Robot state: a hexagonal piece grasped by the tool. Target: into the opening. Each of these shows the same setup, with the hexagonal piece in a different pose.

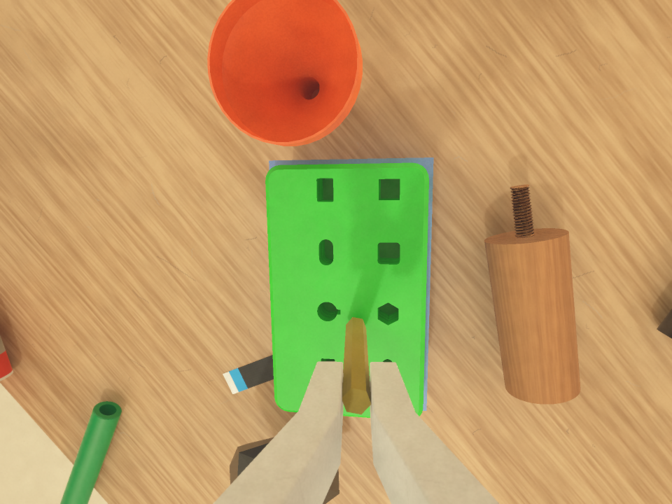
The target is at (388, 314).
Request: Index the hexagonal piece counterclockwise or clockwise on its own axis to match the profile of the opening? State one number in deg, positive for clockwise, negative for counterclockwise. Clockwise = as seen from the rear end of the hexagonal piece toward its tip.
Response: 19

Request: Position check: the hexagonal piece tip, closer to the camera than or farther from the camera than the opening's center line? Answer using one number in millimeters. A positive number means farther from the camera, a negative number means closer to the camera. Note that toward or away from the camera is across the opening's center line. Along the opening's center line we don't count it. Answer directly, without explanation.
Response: 7

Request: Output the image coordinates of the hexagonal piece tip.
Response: (356, 326)

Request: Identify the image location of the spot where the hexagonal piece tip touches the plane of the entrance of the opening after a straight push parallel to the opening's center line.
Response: (356, 324)

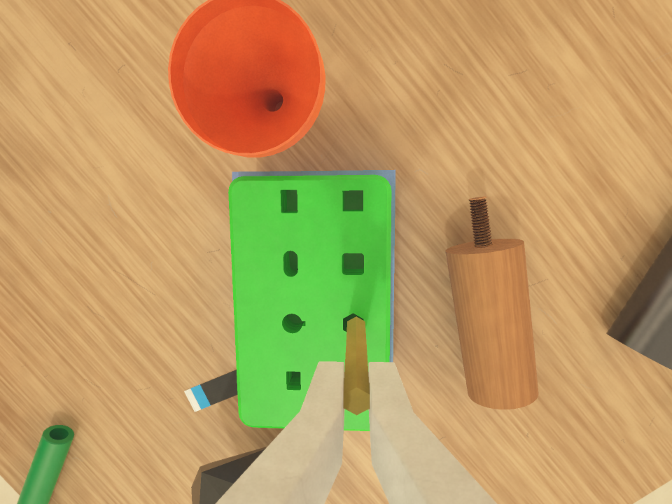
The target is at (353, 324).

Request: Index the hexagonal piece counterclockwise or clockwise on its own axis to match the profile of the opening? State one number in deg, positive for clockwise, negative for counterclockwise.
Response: 0

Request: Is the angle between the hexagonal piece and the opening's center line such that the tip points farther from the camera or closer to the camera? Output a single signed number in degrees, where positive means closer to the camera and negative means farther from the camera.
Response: 2

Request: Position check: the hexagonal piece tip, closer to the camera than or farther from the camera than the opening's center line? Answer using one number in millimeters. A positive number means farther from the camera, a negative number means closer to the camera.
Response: 0

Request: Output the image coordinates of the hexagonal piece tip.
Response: (356, 326)

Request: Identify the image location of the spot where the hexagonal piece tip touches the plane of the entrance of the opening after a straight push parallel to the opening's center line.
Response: (356, 326)

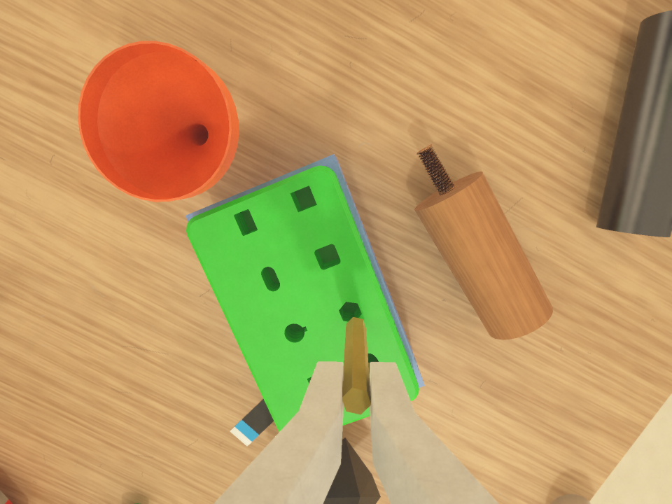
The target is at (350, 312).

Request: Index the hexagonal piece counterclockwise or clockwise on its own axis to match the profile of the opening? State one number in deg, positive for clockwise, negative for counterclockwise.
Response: -5

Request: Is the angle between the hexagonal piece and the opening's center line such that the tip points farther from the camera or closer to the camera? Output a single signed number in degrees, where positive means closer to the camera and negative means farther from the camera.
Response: 0

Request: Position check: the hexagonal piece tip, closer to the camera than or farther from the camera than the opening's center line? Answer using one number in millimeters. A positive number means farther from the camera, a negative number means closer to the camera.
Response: 5

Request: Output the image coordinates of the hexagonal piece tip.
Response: (356, 326)

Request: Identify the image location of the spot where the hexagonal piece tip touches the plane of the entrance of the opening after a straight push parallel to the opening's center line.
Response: (355, 323)

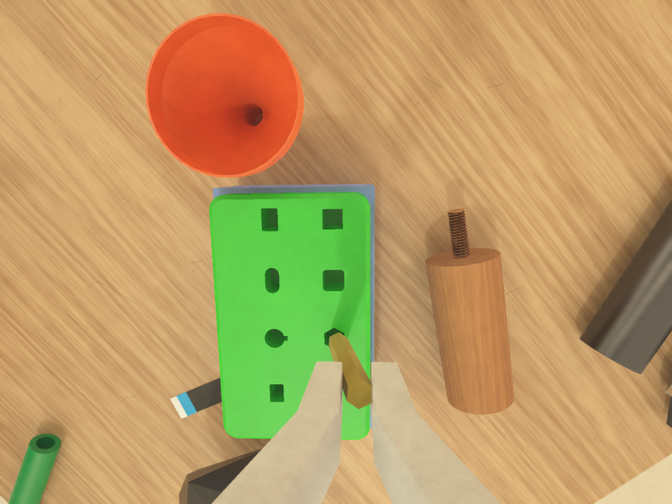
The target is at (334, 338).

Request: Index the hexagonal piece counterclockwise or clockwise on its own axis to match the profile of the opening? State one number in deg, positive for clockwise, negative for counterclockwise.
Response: -6

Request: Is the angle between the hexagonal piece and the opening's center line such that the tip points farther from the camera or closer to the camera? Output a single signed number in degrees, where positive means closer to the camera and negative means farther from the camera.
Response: -9

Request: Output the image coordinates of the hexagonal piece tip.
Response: (337, 342)

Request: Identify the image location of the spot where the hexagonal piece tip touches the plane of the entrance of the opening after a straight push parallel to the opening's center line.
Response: (338, 338)

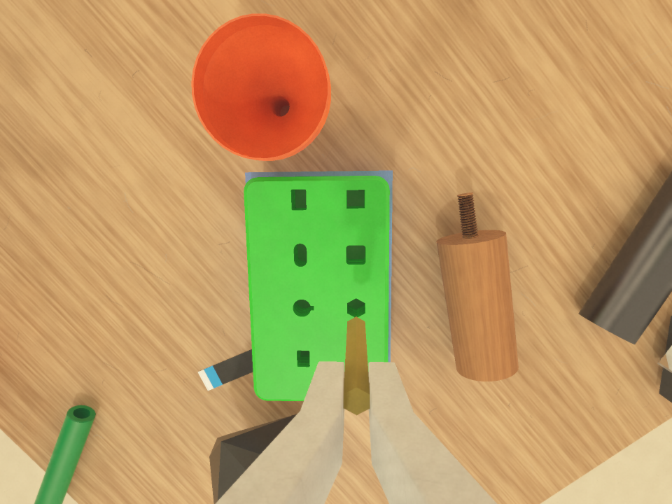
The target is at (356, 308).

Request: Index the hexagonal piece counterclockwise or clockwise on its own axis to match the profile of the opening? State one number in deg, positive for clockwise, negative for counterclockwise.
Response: 0

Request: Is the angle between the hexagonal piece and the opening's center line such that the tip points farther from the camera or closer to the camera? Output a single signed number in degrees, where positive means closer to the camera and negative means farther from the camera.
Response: 0

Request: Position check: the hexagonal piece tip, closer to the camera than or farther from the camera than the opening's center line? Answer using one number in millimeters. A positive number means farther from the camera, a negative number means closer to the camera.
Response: 0

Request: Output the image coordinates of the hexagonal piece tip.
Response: (356, 326)

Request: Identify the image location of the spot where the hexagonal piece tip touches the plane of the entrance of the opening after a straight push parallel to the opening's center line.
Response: (356, 308)

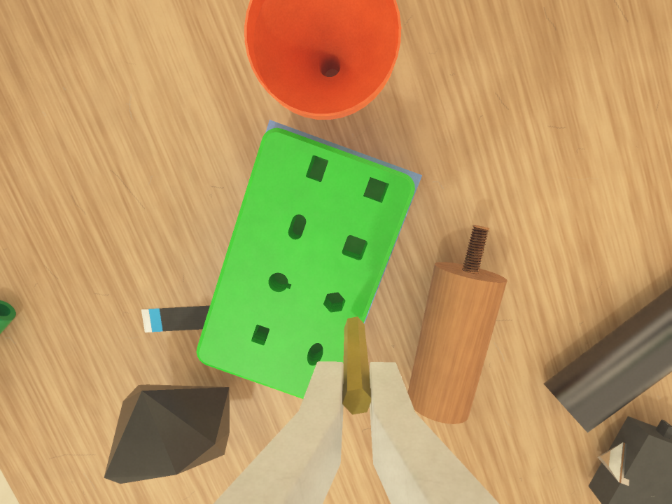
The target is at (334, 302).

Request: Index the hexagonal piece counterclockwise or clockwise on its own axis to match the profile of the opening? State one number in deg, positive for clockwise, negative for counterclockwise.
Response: 1

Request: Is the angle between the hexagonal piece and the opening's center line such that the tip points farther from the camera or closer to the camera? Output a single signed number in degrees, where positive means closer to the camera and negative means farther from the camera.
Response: 0

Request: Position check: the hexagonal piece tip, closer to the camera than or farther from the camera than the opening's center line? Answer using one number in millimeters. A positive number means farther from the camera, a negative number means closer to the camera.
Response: 6

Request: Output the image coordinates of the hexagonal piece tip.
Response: (354, 325)

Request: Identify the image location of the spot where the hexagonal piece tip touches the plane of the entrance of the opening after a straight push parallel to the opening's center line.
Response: (354, 319)

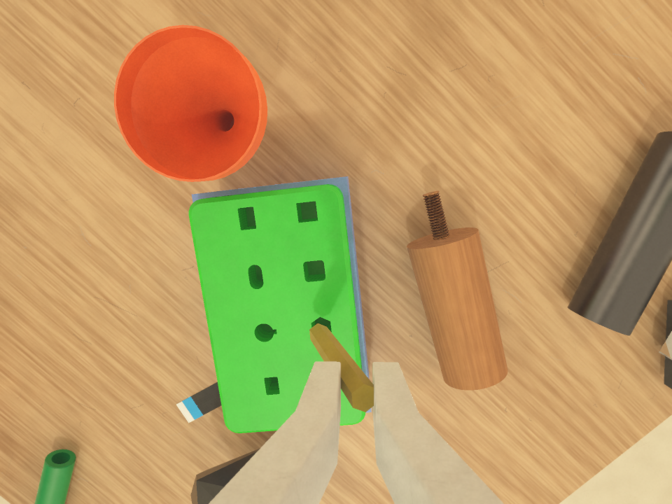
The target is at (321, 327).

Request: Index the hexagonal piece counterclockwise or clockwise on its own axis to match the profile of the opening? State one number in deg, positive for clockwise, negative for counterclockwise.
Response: -3

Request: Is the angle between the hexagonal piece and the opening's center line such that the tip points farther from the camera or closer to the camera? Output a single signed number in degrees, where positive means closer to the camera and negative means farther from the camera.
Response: -7

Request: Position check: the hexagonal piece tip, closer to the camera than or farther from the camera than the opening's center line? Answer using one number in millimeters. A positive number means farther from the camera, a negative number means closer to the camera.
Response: -2

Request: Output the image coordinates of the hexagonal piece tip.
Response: (318, 333)

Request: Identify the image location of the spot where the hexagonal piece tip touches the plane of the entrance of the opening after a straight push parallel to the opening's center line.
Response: (320, 323)

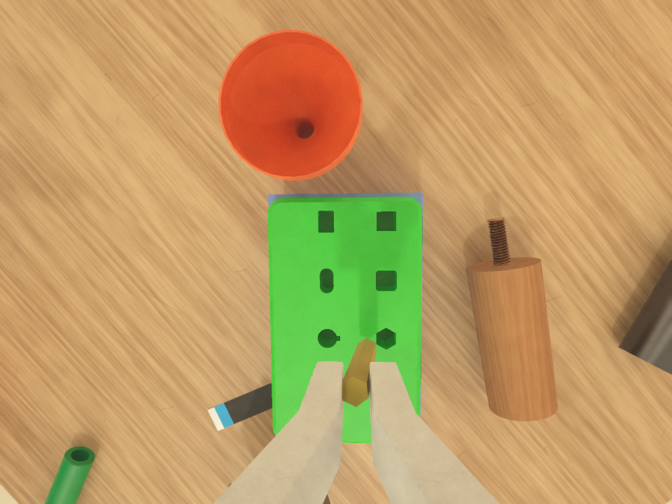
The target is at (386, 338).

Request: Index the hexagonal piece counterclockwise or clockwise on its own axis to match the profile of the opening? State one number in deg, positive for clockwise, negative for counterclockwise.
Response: 7

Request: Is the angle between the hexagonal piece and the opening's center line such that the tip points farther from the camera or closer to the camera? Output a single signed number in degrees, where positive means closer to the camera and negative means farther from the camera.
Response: -7

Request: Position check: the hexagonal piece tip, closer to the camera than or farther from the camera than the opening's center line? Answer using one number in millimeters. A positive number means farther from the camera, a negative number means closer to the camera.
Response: 0

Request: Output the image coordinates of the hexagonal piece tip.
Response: (367, 348)

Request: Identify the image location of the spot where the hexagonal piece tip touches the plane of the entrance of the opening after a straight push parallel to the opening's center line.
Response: (366, 341)
